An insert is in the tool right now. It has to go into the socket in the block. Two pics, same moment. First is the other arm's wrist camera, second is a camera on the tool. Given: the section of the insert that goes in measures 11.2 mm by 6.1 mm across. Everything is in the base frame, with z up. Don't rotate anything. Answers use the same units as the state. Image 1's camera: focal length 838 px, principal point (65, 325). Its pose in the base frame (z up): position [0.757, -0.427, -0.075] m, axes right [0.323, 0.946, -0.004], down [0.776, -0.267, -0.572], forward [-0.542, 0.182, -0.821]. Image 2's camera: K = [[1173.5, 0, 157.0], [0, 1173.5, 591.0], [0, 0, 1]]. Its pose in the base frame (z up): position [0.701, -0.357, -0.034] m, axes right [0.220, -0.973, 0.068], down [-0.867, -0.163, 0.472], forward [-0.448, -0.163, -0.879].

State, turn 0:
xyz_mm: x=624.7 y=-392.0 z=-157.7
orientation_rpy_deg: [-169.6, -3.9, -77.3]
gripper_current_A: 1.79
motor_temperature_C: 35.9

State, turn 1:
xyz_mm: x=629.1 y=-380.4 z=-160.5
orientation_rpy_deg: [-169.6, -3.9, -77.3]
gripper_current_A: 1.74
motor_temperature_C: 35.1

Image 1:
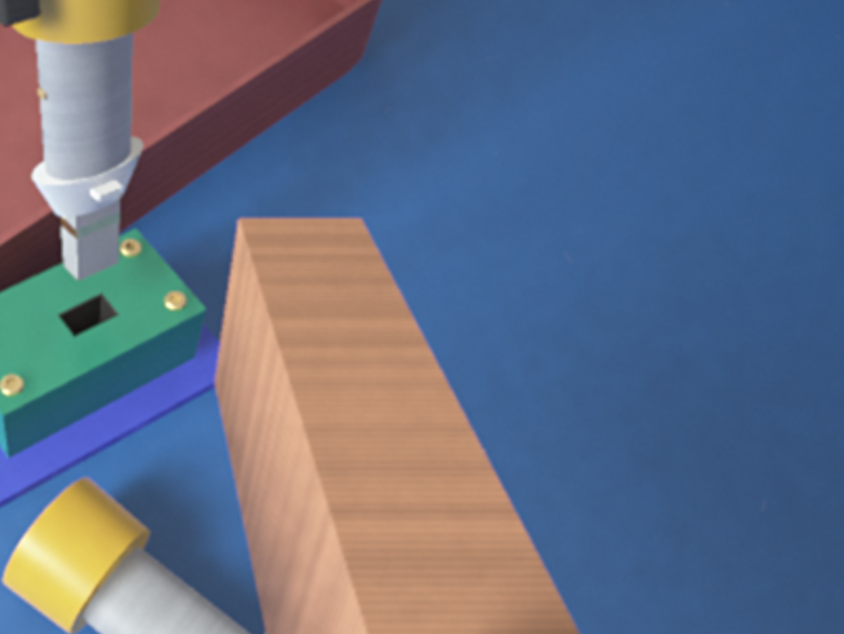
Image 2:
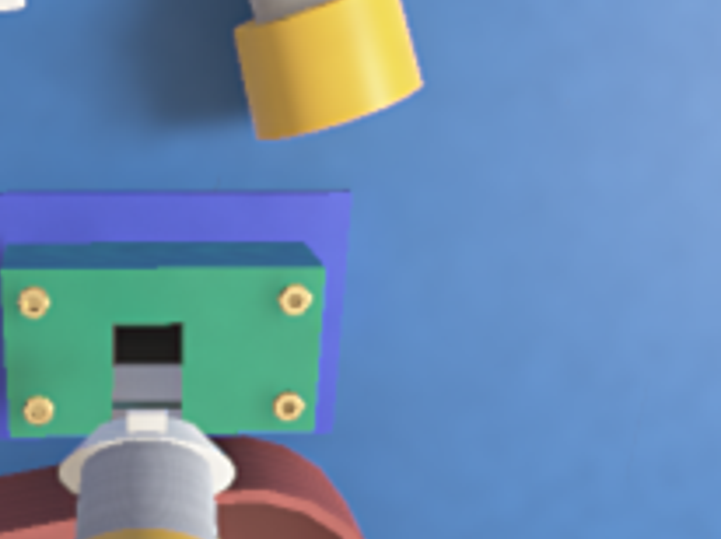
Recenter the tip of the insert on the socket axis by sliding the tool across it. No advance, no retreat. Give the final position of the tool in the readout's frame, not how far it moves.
x=630.3 y=-381.3 z=-160.5
